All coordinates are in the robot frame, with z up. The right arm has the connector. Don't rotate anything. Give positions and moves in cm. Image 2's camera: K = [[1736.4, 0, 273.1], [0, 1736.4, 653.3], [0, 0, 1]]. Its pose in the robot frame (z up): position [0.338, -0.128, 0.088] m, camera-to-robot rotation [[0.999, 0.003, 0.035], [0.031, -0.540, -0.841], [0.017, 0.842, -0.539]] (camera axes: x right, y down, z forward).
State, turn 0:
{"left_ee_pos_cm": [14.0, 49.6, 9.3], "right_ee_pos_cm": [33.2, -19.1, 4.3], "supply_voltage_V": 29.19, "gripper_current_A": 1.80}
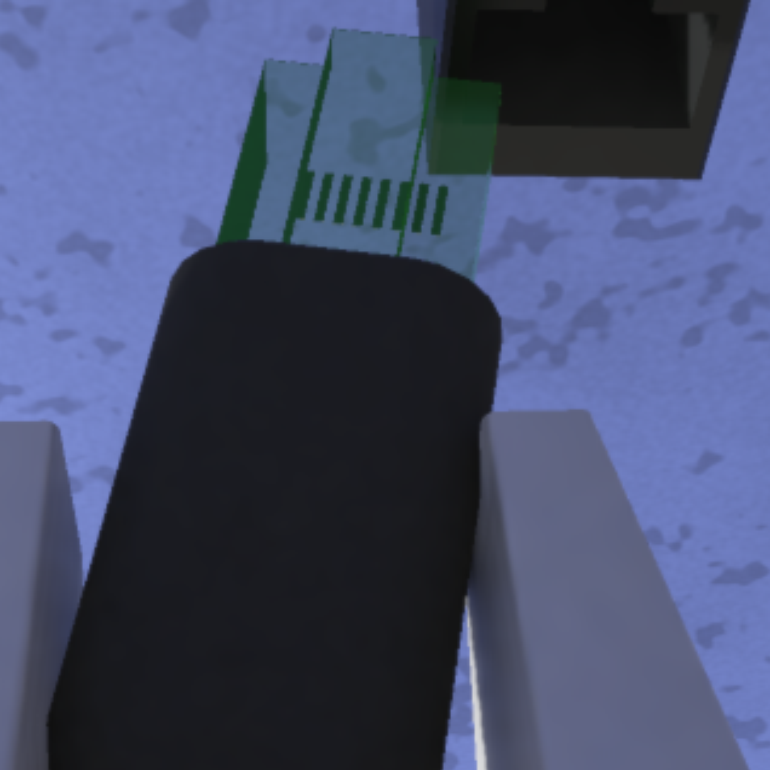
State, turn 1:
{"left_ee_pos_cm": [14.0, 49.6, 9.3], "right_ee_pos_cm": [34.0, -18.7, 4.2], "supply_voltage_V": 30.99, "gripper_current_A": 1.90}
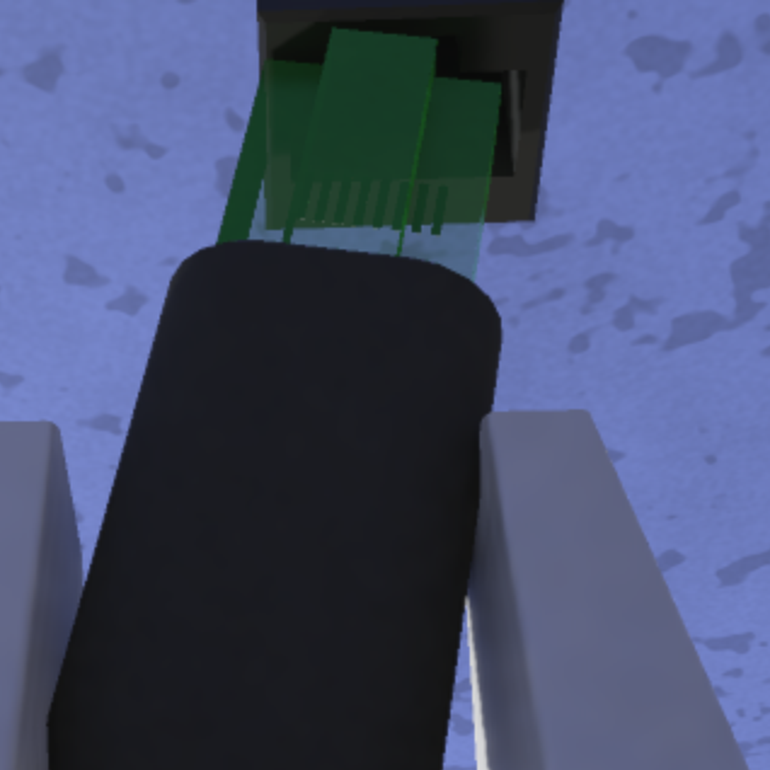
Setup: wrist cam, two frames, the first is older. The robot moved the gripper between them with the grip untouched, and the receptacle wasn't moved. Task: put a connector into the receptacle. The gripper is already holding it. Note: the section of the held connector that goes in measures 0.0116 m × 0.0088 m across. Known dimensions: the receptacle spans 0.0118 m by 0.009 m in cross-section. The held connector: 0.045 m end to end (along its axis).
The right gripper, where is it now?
[34.0, -18.7, 4.2]
